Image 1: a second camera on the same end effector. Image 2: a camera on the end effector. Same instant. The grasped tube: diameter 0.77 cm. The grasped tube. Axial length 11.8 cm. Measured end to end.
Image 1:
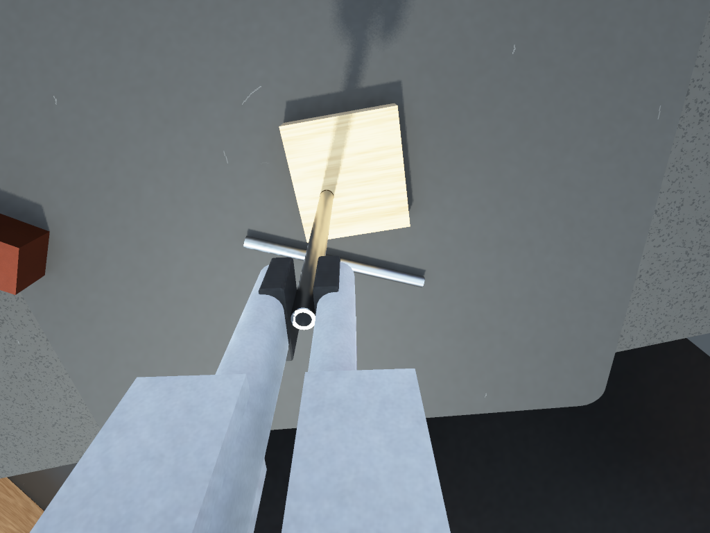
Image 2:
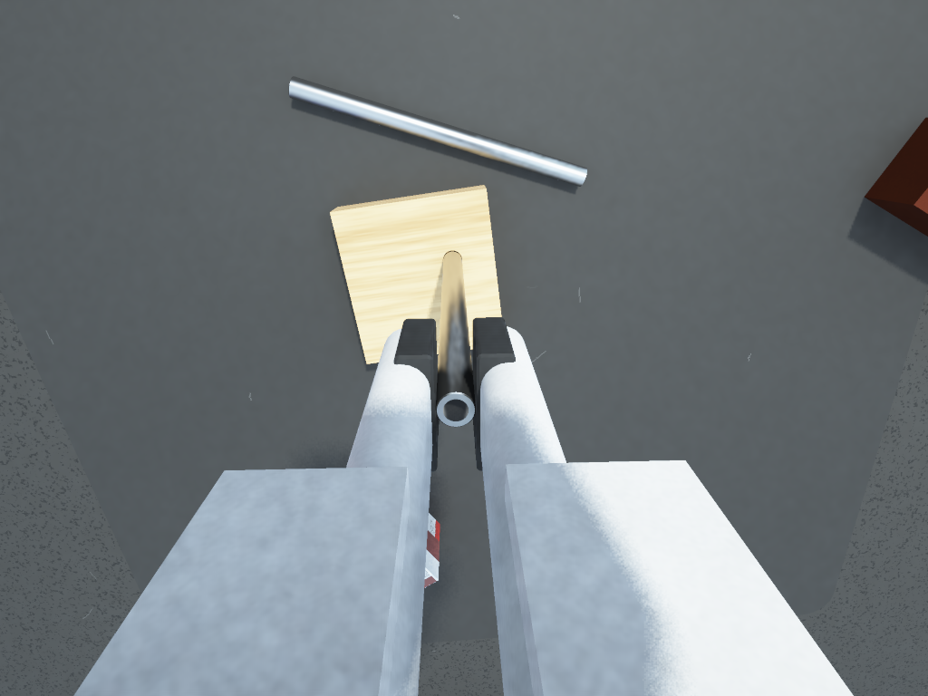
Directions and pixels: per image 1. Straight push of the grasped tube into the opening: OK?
Yes. It's lined up and straight, so push it straight in.

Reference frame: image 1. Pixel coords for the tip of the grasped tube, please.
[326, 197]

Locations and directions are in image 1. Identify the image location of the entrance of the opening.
[326, 196]

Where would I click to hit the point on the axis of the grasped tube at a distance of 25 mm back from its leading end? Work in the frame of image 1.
[323, 212]

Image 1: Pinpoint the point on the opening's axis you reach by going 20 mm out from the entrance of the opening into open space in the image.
[324, 207]

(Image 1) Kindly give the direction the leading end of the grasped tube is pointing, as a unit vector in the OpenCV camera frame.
[-0.01, -0.46, 0.89]

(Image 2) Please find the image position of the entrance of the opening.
[452, 260]

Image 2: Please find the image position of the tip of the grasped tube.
[452, 260]

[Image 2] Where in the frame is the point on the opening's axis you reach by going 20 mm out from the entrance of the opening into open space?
[452, 272]

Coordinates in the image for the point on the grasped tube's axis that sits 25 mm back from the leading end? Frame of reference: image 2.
[452, 277]

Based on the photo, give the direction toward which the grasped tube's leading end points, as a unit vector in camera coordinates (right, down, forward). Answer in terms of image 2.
[-0.03, -0.40, 0.92]

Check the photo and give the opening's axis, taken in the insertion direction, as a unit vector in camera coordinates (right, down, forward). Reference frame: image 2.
[-0.02, -0.40, 0.92]

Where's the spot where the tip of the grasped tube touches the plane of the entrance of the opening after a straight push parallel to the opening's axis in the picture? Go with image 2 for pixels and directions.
[452, 260]

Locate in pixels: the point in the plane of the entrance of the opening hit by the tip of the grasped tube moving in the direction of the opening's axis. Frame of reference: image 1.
[326, 196]
